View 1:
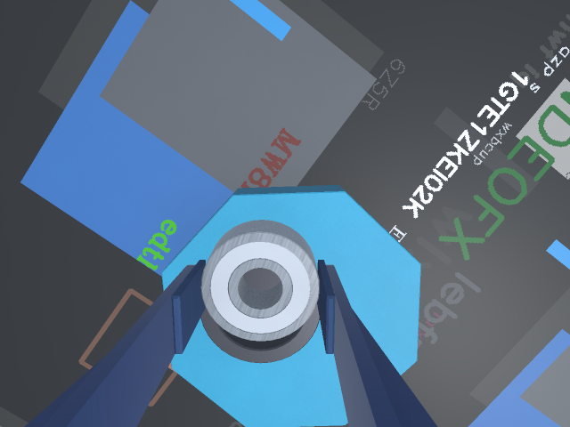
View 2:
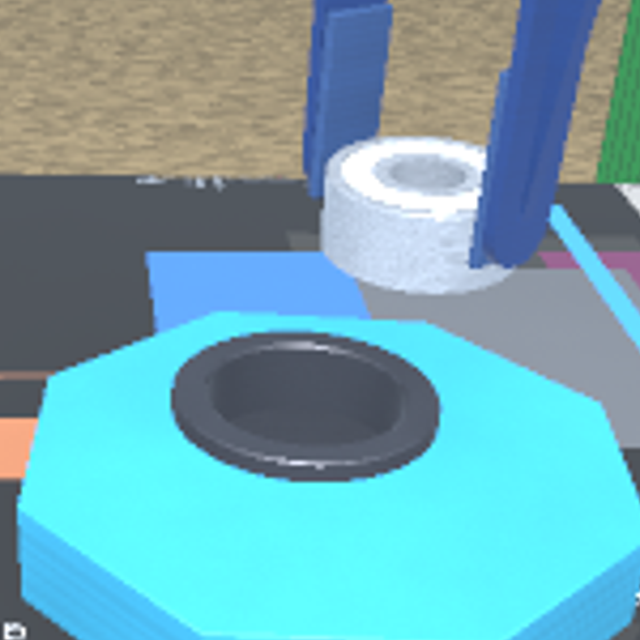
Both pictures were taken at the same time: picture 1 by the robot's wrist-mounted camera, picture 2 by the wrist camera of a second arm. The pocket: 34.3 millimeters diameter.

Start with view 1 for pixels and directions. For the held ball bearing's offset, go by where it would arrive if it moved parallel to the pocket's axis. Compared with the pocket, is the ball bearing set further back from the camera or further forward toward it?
Further forward
